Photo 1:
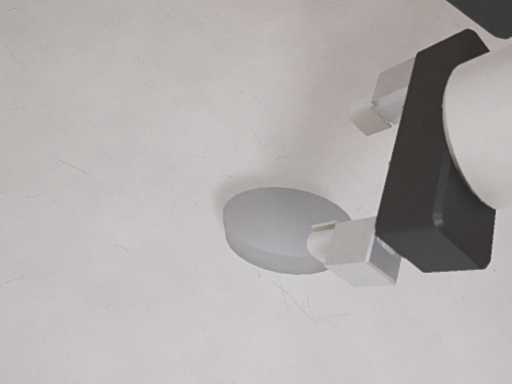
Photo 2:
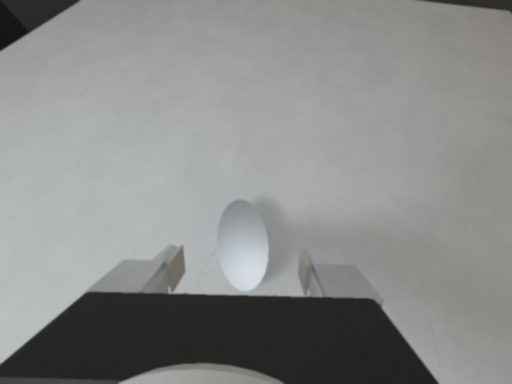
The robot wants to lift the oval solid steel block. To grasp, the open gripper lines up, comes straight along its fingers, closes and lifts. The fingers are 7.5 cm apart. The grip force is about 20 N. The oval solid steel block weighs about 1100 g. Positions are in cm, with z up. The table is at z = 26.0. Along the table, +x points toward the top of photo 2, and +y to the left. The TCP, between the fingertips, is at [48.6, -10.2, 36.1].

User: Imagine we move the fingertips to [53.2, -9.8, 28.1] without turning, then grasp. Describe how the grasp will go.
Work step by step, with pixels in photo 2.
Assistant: Open fingertips: [212, 225] and [277, 226]
Their height above the table: 2.1 cm
Way in: clear.
The fingers overlap it by 2.9 cm from their tips.
Width at the pads: 5.2 cm
Once gripped, the pads press on it head-on.
Weight: about 1100 g
Center of mass: [243, 243]
The pads can hold that.
Answer: It's held firmly, and lifts cleanly.

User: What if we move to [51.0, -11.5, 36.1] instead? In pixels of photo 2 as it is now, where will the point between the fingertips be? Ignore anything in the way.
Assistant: [261, 224]

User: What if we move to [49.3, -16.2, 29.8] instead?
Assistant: [307, 259]

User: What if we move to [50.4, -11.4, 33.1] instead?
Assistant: [259, 242]

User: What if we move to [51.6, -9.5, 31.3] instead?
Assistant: [238, 232]
